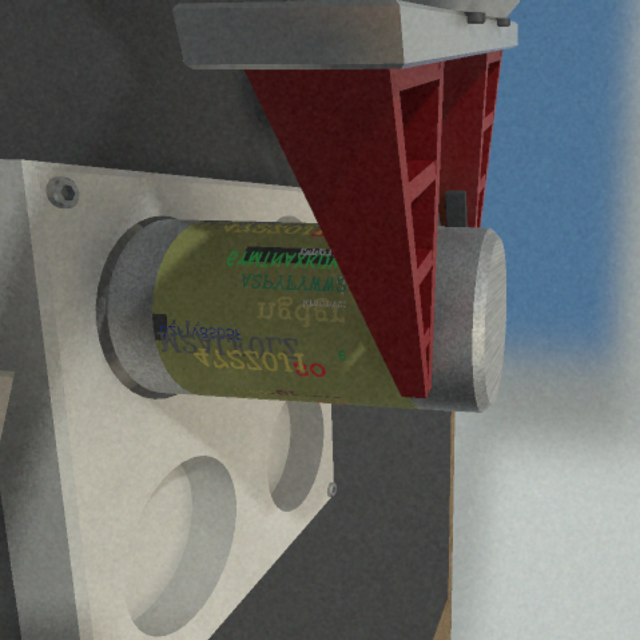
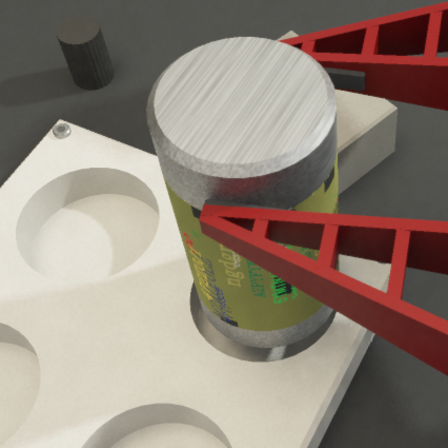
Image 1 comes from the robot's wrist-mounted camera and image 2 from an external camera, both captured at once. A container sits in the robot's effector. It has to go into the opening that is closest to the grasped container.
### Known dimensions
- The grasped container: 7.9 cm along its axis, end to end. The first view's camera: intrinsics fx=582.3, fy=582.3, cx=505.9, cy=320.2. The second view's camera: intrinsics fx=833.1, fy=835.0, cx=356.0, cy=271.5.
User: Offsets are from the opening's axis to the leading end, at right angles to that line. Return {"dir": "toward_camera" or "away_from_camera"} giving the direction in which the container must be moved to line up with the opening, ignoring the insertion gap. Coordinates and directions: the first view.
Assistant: {"dir": "away_from_camera"}
